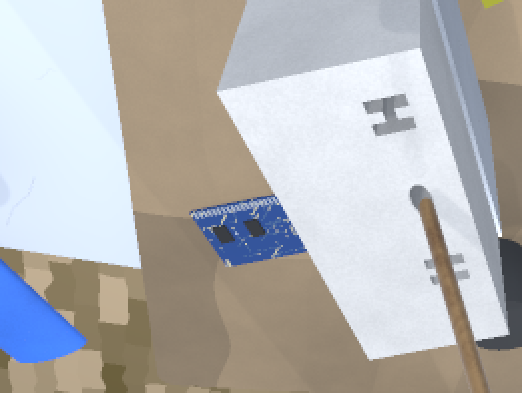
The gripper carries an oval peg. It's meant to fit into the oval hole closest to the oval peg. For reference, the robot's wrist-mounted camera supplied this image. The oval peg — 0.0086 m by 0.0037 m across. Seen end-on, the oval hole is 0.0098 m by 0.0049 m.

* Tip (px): (427, 210)
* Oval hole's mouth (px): (421, 200)
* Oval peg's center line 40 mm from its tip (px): (474, 370)
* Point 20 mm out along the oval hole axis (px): (422, 264)
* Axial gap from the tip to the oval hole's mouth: 6.4 mm
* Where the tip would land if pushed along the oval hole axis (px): (427, 190)
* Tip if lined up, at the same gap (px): (422, 220)
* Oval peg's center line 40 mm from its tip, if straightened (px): (429, 360)
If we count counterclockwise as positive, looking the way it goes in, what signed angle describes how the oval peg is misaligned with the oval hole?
-8°
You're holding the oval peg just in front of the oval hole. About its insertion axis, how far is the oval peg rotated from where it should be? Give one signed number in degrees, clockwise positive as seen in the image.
+8°
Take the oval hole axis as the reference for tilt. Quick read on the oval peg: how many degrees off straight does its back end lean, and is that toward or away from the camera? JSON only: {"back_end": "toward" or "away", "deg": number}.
{"back_end": "away", "deg": 8}
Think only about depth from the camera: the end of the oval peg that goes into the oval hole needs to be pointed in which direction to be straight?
Away from the camera
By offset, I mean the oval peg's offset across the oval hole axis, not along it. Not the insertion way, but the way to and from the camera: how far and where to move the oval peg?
3.1 mm farther from the camera
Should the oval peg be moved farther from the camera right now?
Yes
